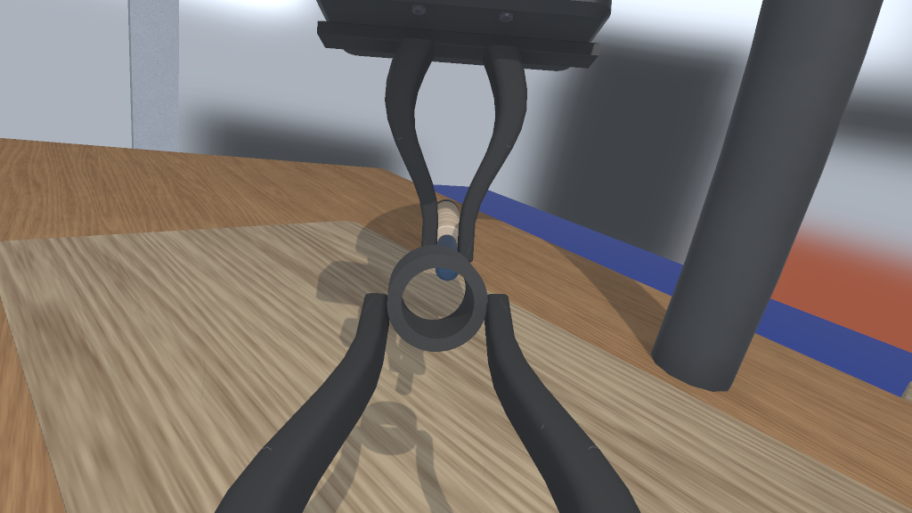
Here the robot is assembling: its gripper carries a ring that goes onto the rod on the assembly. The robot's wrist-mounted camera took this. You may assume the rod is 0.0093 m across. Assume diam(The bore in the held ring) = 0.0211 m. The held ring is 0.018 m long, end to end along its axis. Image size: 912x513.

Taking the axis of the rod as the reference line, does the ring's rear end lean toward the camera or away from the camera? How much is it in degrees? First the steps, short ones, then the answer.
Leading end at (433, 288)
10 mm back along its center line: (435, 296)
If it were straight, that would be at (432, 299)
The difference has a component of 2.7 px toward the camera
At about 3.09 px/mm, that's 2.7 / 3.09 = 0.9 mm
Its rear end leans asin(0.9 / 10) = 5° that way, so its leading end points away from the camera
Answer: toward, 5°

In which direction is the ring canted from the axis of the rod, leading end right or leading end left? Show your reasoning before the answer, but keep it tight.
Leading end at (433, 288)
10 mm back along its center line: (435, 296)
If it were straight, that would be at (432, 299)
The difference has a component of 3.1 px right
At about 3.28 px/mm, that's 3.1 / 3.28 = 0.9 mm
Its rear end leans asin(0.9 / 10) = 5° that way, so its leading end points left
Answer: left

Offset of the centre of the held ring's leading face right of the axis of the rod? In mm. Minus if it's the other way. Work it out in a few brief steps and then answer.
Leading end at (433, 288), rod at (447, 270)
Gap along the axis ≈ 22.8 mm
Pushed straight on, it lands at (435, 269)
Its miss has a component of 12.5 px left
Scale that way ≈ 2.66 px/mm
Offset = 12.5 / 2.66 = 4.7 mm
Answer: -4.7

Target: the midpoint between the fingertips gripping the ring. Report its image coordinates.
(437, 305)

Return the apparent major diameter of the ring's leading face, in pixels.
89 px

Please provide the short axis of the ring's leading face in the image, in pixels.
86 px

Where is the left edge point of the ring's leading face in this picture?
(388, 288)

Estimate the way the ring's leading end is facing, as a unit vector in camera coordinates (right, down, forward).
[-0.12, -0.17, 0.98]

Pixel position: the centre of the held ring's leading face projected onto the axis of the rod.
(447, 289)
